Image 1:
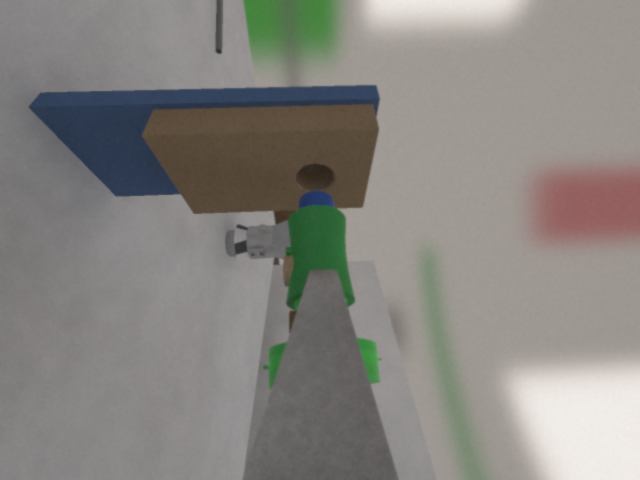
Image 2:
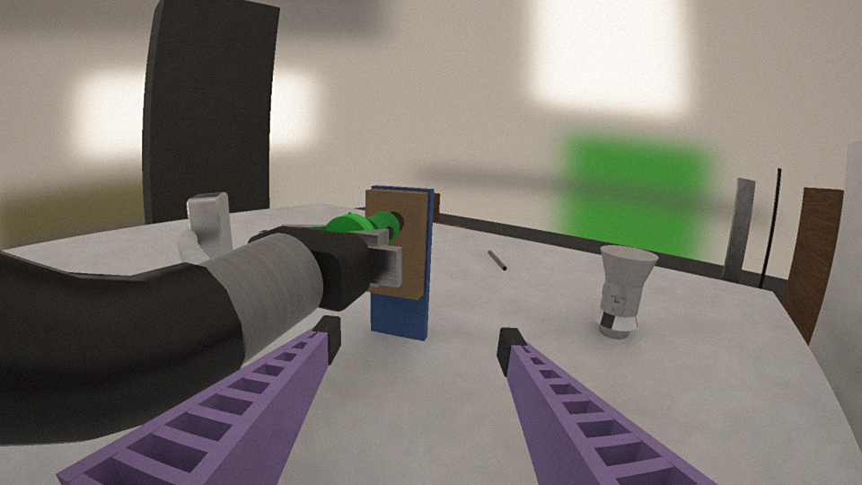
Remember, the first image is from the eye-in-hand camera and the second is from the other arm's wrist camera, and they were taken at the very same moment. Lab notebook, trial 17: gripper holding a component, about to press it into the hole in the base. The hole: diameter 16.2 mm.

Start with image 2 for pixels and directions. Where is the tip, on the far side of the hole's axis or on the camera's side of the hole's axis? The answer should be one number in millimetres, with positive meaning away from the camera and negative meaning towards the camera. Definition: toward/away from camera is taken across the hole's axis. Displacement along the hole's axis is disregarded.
-1.8
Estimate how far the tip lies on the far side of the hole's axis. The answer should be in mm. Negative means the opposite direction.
-1.8
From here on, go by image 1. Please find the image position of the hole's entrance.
[315, 179]
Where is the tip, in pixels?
[316, 201]
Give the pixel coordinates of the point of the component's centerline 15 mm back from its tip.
[317, 232]
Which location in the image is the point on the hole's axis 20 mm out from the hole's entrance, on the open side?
[316, 217]
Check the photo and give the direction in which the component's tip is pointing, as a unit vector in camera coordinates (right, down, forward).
[-0.05, -0.85, 0.53]
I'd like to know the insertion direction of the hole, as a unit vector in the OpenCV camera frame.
[-0.05, -0.85, 0.53]
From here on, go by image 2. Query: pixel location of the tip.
[390, 225]
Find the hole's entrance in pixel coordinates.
[393, 222]
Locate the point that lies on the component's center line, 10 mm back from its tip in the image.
[385, 227]
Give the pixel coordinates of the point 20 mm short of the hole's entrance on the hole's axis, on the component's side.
[382, 226]
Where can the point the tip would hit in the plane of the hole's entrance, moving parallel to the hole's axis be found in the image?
[396, 222]
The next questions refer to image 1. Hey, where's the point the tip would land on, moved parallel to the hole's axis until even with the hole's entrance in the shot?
[315, 182]
